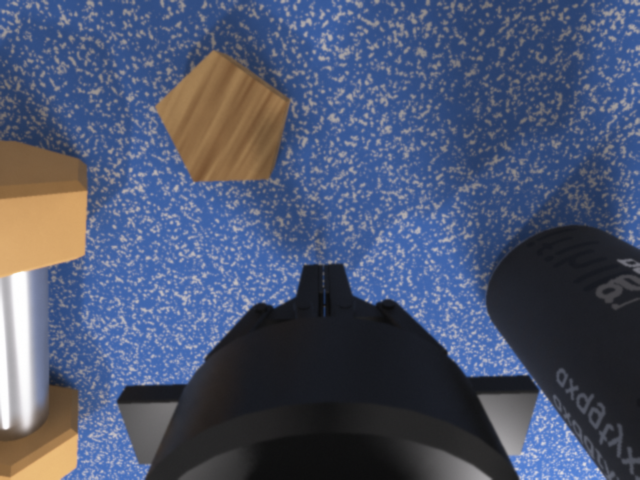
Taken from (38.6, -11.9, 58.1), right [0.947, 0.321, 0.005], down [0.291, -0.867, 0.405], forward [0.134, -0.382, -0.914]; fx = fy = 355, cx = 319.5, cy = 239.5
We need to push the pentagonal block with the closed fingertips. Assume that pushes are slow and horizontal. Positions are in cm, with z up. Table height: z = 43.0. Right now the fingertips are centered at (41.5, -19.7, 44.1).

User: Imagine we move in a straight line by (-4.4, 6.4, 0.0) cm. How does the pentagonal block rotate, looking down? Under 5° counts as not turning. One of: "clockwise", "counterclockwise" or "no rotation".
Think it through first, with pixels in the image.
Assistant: The push goes from (323, 283) to (266, 108).
In the image, it goes mostly up.
The center of mass is at (230, 123).
The push's line passes right of the center of mass.
Pushing up, right of the center of mass, turns it counterclockwise.
Answer: counterclockwise

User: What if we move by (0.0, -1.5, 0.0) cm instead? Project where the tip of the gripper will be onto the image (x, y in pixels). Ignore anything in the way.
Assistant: (313, 310)

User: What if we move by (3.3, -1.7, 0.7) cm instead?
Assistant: (379, 340)
